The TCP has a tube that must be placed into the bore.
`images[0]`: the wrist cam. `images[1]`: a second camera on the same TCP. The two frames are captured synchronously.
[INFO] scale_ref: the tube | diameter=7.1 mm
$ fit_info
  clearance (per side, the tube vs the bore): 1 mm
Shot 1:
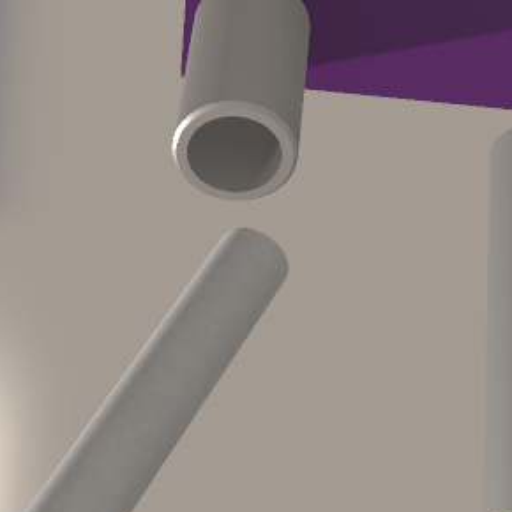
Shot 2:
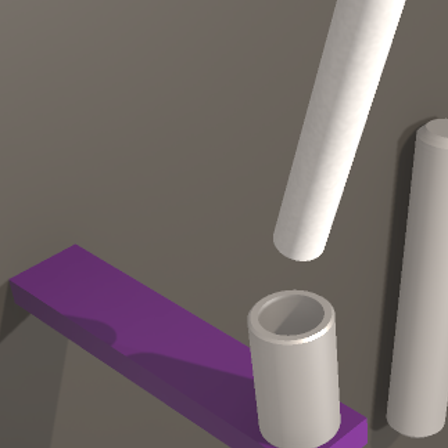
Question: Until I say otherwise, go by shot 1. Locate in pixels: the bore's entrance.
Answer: (234, 155)
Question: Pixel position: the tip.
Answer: (253, 258)
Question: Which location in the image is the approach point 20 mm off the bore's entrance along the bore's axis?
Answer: (214, 307)
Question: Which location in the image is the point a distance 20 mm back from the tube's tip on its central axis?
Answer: (155, 401)
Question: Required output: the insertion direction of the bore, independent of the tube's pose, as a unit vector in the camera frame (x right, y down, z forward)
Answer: [0.14, -0.79, 0.60]
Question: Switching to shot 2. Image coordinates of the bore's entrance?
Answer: (291, 314)
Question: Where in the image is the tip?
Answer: (298, 240)
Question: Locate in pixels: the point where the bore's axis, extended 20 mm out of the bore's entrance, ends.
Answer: (280, 189)
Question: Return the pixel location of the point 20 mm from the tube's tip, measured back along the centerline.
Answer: (330, 135)
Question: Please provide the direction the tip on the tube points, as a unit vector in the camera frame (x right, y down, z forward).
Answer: [-0.27, 0.61, 0.75]
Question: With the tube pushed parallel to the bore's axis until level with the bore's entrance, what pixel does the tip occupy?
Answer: (302, 288)
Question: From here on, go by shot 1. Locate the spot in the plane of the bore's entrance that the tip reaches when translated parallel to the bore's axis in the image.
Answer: (260, 200)
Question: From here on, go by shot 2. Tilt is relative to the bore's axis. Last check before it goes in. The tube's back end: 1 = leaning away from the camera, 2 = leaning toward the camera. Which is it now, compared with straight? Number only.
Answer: 2
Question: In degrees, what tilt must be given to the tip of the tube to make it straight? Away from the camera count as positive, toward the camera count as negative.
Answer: -15°
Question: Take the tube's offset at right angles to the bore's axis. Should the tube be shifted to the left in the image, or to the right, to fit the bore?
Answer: It should be shifted to the left.
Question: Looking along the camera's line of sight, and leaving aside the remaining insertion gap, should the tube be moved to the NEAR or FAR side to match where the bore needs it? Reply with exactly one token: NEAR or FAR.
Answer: NEAR
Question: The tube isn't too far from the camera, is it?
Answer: Yes, it is.
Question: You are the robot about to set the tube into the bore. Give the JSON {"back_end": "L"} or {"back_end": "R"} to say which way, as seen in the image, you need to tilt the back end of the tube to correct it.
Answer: {"back_end": "L"}
